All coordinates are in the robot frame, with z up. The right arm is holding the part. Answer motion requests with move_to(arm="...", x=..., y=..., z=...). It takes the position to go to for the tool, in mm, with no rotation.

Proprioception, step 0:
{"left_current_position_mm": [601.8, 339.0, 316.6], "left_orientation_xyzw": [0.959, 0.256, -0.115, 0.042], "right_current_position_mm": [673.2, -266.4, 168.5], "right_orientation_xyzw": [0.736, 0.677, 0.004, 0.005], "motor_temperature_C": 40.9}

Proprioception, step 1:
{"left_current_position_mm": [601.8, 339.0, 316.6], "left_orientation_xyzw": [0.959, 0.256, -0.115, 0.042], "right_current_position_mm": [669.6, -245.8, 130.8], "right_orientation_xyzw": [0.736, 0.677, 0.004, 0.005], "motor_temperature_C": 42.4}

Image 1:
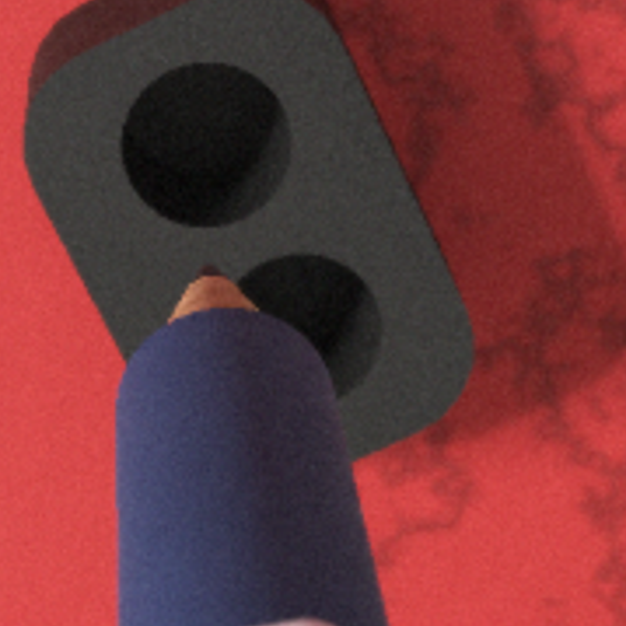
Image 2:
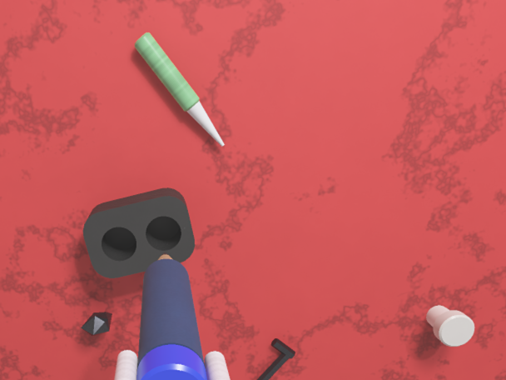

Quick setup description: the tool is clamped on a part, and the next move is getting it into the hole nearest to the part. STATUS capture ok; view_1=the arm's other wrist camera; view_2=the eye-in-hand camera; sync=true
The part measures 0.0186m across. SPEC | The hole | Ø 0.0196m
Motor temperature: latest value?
42.4 C
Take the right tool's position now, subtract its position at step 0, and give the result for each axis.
[-3.6, 20.6, -37.7]
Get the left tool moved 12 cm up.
move_to(arm="left", x=601.8, y=339.0, z=436.6)
